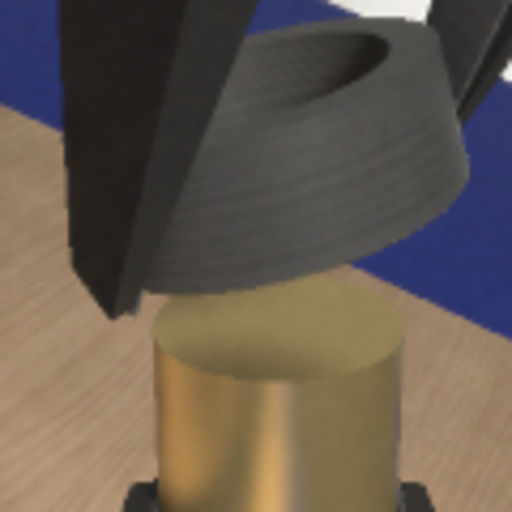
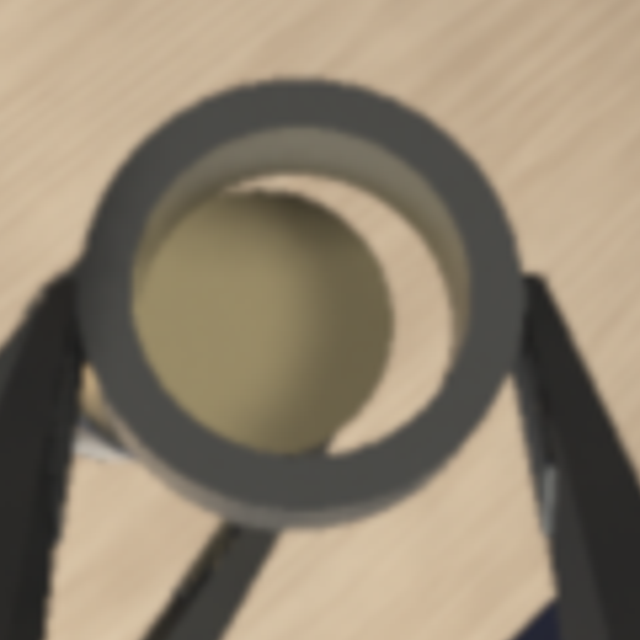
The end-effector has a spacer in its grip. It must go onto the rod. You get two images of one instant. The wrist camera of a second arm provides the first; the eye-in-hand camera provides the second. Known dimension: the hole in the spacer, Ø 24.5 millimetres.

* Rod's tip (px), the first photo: (278, 323)
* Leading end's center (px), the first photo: (284, 211)
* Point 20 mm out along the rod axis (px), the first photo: (279, 109)
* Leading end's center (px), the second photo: (295, 325)
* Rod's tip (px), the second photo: (265, 321)
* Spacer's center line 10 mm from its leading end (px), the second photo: (300, 295)
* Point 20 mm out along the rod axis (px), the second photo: (325, 306)
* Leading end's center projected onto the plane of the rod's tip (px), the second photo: (263, 332)
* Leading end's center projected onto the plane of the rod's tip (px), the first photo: (283, 328)
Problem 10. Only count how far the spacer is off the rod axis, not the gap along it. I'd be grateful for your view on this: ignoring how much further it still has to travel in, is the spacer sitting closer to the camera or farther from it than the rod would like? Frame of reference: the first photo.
closer
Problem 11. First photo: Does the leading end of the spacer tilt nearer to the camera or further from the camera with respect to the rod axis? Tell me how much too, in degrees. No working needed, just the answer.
Nearer, 1 degree
